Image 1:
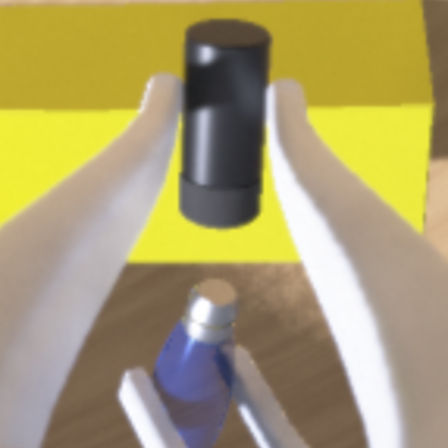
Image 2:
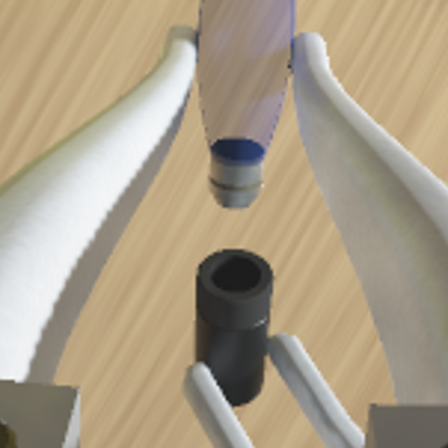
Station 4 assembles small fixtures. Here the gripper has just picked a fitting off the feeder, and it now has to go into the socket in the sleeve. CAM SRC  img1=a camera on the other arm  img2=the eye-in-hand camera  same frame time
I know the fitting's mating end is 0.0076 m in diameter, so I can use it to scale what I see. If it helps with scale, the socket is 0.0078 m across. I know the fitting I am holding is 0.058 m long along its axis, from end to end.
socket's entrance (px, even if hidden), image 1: (219, 211)
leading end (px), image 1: (216, 291)
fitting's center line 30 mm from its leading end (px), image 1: (183, 416)
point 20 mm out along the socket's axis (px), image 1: (213, 329)
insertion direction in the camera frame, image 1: [0.04, -0.97, -0.24]
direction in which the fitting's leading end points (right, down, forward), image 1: [0.18, -0.87, -0.45]
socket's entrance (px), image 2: (235, 273)
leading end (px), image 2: (234, 200)
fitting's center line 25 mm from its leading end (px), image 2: (245, 37)
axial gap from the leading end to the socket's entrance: 14.2 mm
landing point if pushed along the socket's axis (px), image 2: (230, 268)
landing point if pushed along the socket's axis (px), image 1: (221, 206)
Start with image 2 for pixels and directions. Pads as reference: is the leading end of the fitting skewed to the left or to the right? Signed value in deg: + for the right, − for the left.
-1
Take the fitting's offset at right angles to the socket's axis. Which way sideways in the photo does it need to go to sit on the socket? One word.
right
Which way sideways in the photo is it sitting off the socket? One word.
left
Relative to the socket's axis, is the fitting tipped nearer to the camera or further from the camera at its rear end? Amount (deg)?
further, 16°
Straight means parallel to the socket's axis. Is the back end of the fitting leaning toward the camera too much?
No
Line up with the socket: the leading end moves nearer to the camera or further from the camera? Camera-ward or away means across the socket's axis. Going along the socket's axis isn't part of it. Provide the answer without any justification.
nearer
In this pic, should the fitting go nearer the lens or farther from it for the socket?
Nearer
